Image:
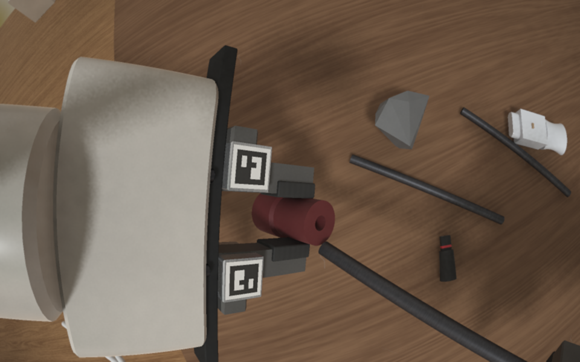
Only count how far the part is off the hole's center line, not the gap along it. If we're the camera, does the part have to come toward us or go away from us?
toward us

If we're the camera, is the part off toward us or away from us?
away from us

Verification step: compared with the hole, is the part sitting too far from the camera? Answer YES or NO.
YES

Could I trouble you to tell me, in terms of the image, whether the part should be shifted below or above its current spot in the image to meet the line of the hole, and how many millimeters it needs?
Above, 10.2 mm

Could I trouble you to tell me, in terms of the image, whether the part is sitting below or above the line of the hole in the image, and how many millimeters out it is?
Below, 10.2 mm

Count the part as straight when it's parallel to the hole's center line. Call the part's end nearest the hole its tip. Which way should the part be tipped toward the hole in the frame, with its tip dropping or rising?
dropping

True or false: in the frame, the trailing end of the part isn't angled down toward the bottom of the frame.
False

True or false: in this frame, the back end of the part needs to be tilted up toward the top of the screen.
True

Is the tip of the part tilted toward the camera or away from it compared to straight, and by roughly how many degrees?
Toward the camera, 10°
